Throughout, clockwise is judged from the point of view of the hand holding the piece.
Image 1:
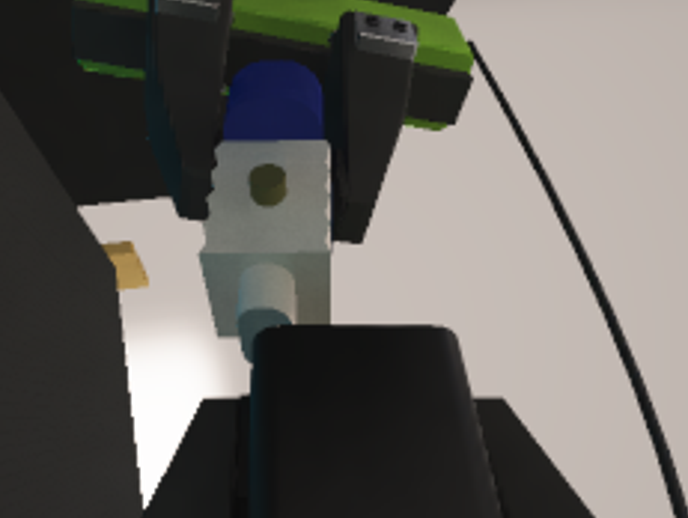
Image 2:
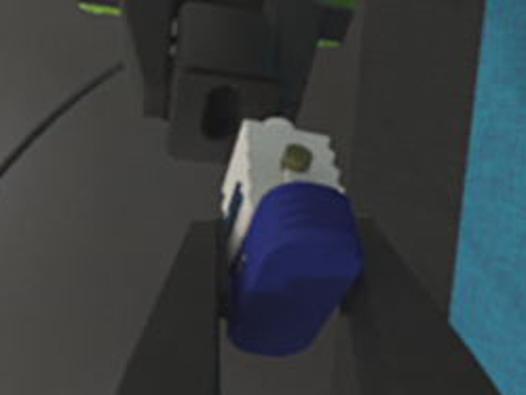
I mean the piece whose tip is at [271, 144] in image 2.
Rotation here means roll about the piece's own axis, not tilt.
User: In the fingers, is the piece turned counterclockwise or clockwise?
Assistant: Clockwise
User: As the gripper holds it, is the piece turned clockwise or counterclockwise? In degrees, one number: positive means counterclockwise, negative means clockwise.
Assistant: -14.0
